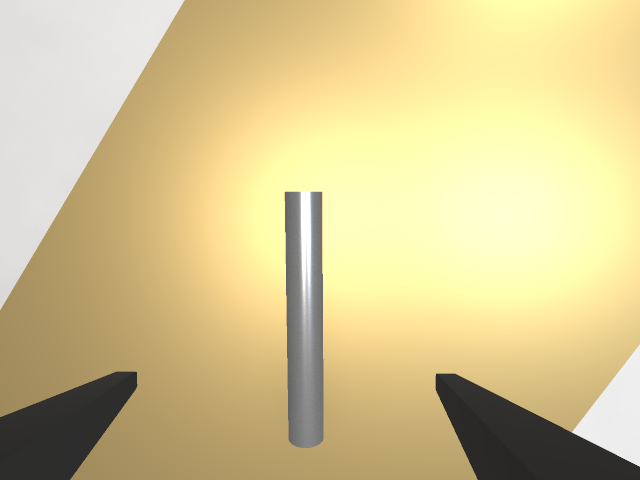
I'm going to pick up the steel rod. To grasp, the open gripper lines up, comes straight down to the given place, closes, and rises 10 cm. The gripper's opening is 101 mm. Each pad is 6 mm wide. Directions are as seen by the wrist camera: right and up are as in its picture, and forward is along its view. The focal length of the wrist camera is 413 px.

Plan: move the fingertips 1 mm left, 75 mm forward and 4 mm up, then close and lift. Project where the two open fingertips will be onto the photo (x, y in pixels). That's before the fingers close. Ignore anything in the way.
(198, 322) and (392, 323)

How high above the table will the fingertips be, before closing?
8 mm

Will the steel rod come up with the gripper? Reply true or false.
true
